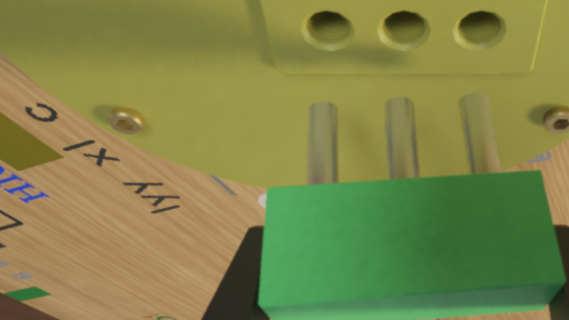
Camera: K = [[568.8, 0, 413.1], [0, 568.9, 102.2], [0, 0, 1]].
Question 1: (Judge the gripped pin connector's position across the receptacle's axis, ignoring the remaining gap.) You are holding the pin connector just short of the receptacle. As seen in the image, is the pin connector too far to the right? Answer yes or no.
No
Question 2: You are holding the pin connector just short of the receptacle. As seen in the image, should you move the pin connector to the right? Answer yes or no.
Yes
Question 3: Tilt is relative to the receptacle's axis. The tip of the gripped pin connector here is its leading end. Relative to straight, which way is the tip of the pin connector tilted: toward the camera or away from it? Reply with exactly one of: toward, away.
toward
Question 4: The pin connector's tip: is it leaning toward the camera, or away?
toward
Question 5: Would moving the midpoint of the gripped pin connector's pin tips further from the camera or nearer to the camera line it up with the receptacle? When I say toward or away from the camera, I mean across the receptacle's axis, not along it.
nearer
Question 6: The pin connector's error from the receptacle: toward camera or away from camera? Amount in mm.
Away from camera, 9 mm.
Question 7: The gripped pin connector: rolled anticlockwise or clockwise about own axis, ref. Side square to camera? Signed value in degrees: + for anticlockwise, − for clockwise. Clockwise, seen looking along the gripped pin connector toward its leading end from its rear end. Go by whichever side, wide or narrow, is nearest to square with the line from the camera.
-2
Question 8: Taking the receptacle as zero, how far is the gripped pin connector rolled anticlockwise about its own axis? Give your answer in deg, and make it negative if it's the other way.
0
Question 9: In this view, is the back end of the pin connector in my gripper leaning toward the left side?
No
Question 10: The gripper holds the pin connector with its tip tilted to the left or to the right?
The tip is tilted to the left.
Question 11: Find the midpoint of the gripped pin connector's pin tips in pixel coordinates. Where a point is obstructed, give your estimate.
[398, 105]
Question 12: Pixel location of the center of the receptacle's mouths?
[403, 31]
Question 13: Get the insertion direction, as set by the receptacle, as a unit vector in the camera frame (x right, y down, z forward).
[-0.01, -0.74, 0.67]
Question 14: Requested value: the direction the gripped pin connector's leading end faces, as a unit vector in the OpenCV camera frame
[-0.08, -0.83, 0.55]
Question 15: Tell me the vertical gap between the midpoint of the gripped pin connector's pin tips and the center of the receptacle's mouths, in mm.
8 mm
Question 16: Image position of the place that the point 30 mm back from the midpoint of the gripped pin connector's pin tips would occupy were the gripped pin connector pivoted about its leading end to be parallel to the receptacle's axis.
[395, 283]
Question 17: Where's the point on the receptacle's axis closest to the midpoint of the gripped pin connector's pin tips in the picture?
[403, 65]
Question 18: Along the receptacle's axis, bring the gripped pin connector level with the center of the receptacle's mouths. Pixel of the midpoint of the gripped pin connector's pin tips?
[399, 70]
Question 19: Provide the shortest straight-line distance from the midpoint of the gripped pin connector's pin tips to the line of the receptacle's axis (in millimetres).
9 mm
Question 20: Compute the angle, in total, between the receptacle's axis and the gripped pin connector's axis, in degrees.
10°
